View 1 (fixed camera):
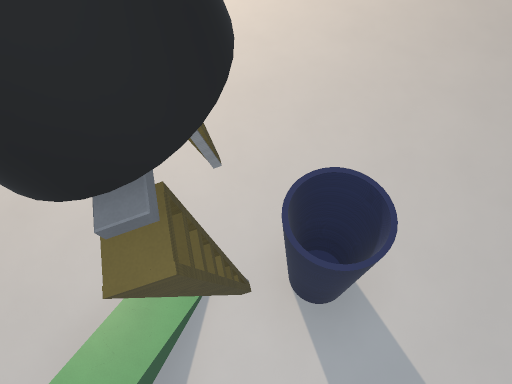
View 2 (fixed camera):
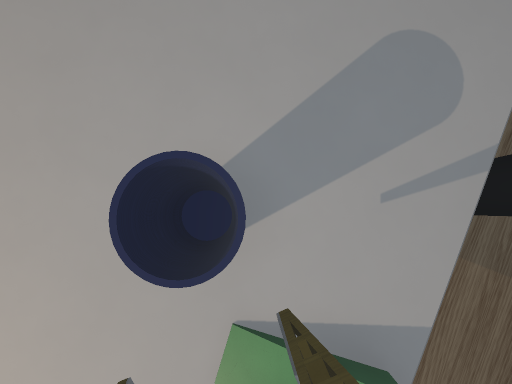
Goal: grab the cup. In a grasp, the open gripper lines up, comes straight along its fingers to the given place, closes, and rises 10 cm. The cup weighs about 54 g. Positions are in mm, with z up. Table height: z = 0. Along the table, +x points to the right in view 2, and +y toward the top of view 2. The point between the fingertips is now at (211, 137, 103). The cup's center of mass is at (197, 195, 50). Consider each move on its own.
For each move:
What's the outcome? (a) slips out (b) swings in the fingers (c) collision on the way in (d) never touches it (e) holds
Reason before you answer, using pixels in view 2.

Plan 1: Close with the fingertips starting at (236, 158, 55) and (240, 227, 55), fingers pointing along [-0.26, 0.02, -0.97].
Open fingertips: (260, 280) and (267, 161)
Their height above the table: 55 mm
Way in: clear.
Between the pads: nothing. They close 11 mm to the side of it.
Answer: d

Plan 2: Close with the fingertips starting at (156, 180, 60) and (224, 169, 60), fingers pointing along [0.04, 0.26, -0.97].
Open fingertips: (120, 242) and (240, 261)
Their height above the table: 60 mm
Way in: clear.
The fingers overlap it by 42 mm from their tips.
They meet a corner or a slope.
That's too steep for friction to hold.
Answer: a

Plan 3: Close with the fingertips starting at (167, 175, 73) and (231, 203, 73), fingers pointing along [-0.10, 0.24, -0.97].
Open fingertips: (132, 253) and (252, 202)
Their height above the table: 73 mm
Way in: clear.
The fingers overlap it by 30 mm from their tips.
Width at the pads: 57 mm
Once gripped, the pads press on it about 20° from head-on.
Weight: about 54 g
Center of mass: (196, 216)
The pads can hold that.
Answer: e

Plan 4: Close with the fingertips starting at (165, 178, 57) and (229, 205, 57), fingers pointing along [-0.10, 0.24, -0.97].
Open fingertips: (138, 246) and (248, 199)
Their height above the table: 57 mm
Way in: clear.
The fingers overlap it by 47 mm from their tips.
Width at the pads: 55 mm
Once gripped, the pads press on it about 20° from head-on.
Weight: about 54 g
Center of mass: (196, 216)
The pads can hold that.
Answer: e

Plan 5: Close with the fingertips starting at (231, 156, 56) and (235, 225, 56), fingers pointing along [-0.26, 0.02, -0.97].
Open fingertips: (253, 284) and (260, 165)
Their height above the table: 56 mm
Way in: clear.
Between the pads: nothing. They close 7 mm to the side of it.
Answer: d

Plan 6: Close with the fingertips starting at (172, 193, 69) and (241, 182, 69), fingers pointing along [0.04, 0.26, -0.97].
Open fingertips: (145, 220) and (270, 240)
Their height above the table: 69 mm
Way in: a finger hits the cup at (115, 245).
Answer: c
